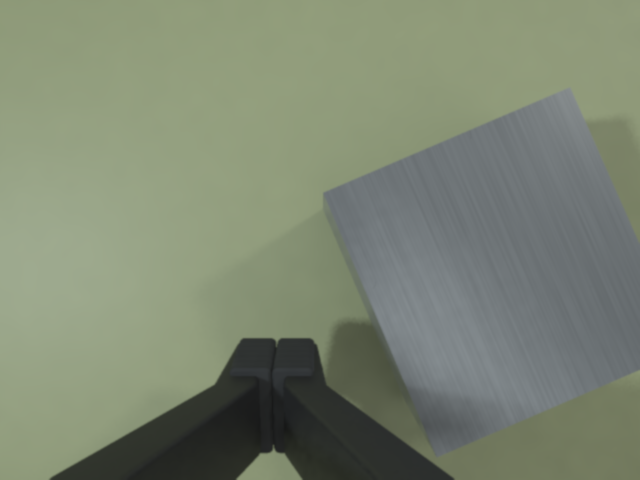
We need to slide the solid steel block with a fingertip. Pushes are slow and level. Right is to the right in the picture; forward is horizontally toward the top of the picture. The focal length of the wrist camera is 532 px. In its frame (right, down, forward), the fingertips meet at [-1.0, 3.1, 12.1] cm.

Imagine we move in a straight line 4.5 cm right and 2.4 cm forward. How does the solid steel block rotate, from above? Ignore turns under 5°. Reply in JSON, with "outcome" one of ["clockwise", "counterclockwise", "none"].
{"outcome": "none"}

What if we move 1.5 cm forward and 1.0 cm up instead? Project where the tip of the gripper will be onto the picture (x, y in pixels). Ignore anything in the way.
[274, 317]
